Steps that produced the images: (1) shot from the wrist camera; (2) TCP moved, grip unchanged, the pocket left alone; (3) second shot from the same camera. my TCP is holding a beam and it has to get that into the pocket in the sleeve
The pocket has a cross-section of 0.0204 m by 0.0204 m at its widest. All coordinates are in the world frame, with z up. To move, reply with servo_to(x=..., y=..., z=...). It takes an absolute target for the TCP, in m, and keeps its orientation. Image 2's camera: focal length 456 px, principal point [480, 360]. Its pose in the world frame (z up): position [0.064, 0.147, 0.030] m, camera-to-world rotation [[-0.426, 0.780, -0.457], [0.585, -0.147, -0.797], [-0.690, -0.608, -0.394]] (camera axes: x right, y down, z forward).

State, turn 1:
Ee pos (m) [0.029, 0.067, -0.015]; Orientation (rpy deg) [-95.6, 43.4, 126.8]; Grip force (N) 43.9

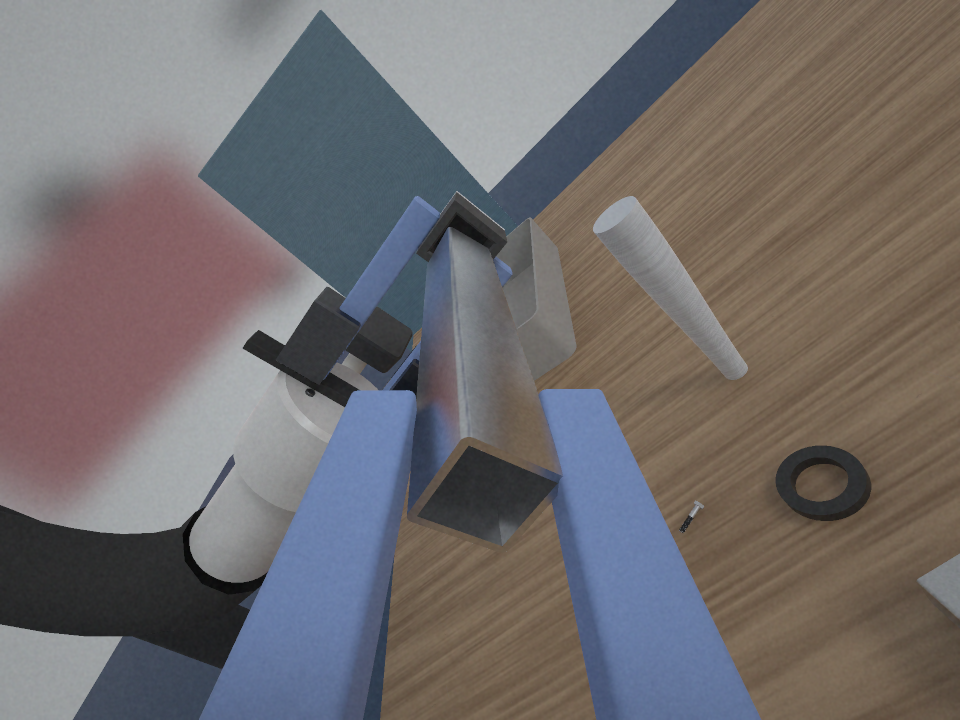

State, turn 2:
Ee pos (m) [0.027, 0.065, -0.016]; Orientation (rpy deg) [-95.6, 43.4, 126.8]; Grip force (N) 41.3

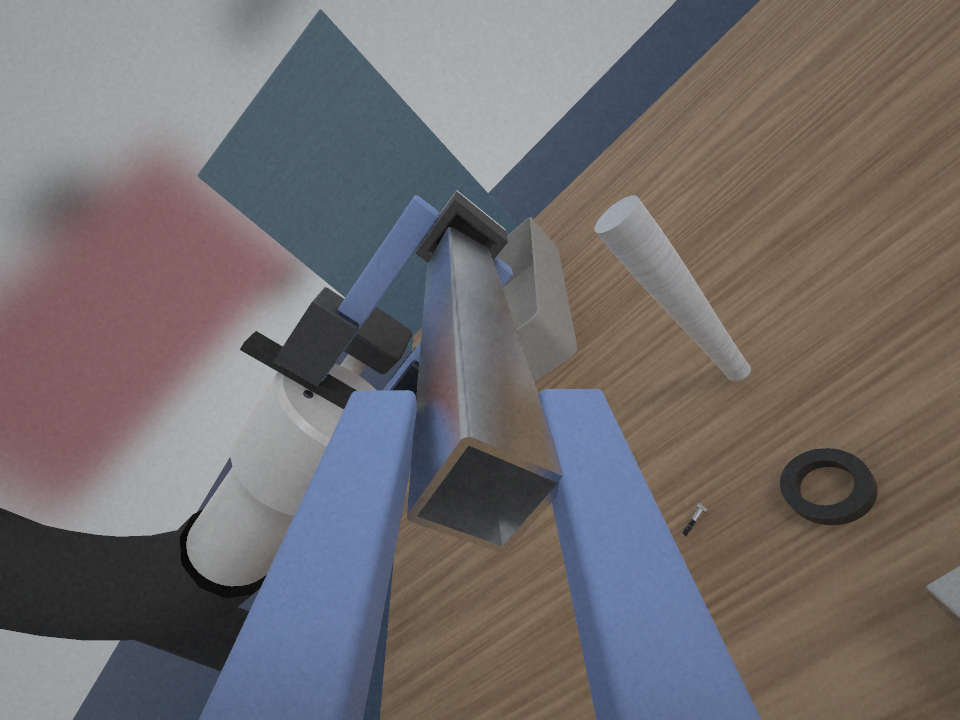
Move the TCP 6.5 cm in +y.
servo_to(x=0.027, y=0.130, z=-0.016)
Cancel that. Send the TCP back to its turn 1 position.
servo_to(x=0.029, y=0.067, z=-0.015)
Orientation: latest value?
[-95.6, 43.4, 126.8]
